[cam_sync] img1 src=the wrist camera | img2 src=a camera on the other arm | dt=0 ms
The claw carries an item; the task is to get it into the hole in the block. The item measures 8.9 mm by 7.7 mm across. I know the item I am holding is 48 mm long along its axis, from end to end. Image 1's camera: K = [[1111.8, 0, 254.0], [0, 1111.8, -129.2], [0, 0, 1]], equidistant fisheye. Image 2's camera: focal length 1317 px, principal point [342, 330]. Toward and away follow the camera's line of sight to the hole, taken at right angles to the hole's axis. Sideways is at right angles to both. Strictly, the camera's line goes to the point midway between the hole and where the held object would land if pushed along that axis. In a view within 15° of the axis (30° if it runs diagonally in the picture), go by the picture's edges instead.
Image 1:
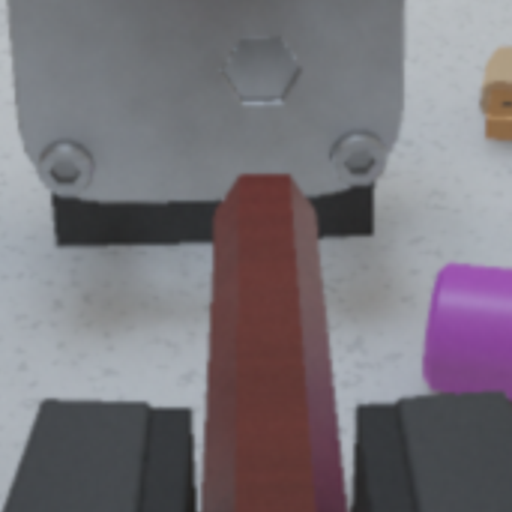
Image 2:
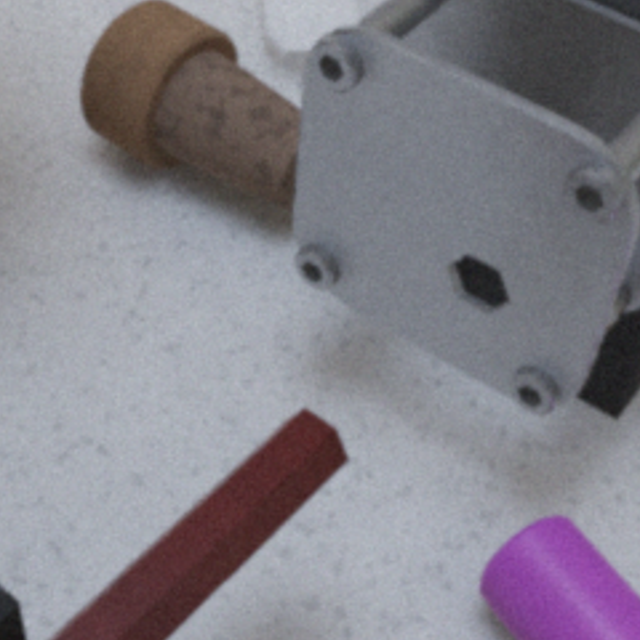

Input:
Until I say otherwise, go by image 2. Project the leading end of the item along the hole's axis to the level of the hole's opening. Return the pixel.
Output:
[465, 282]

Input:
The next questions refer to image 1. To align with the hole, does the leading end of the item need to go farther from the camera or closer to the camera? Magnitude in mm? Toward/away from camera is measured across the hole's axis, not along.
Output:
0 mm

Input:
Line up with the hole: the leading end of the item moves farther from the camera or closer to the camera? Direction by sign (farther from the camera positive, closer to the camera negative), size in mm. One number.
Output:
0

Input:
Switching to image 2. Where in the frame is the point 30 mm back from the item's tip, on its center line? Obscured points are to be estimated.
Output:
[130, 618]

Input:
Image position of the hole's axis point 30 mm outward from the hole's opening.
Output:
[339, 432]

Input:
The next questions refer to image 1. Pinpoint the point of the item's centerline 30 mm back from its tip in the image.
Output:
[271, 431]

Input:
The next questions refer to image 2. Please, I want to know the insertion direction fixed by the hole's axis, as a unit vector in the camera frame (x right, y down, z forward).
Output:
[0.58, -0.58, 0.58]

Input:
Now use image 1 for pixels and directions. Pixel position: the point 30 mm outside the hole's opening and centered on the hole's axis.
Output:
[281, 195]

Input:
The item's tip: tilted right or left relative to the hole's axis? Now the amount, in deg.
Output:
right, 3°

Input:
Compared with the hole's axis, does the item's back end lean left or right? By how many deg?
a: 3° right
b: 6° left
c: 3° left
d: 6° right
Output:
c

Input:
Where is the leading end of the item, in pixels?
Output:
[264, 211]

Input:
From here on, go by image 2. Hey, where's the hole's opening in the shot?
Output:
[477, 285]

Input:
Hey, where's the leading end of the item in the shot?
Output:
[318, 438]

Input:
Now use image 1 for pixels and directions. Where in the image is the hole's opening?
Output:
[261, 71]

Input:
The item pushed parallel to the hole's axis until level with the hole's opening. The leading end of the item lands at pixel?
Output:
[247, 76]
